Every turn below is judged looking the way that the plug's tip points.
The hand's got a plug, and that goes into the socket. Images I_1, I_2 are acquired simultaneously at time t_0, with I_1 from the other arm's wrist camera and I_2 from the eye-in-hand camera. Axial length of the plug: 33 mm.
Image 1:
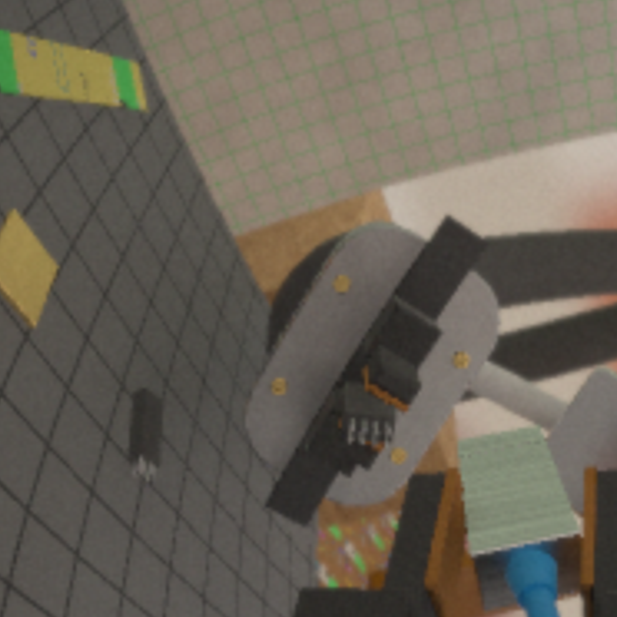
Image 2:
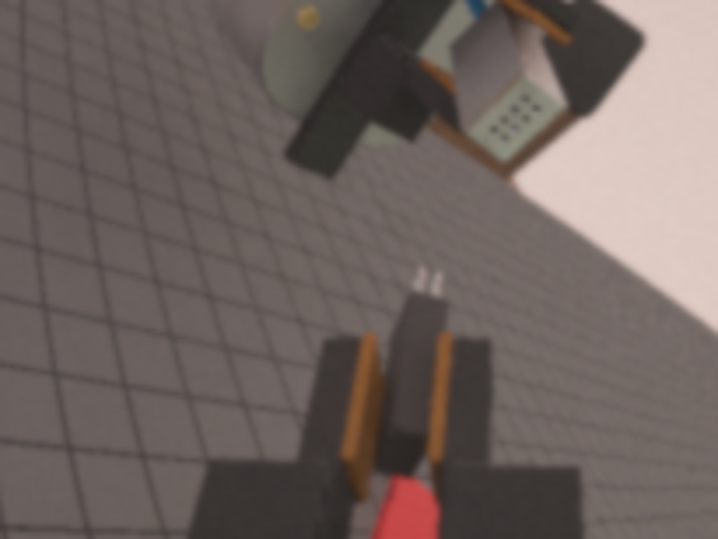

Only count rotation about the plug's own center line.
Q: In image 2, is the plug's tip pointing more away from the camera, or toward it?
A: Away
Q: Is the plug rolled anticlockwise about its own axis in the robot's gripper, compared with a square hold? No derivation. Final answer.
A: No
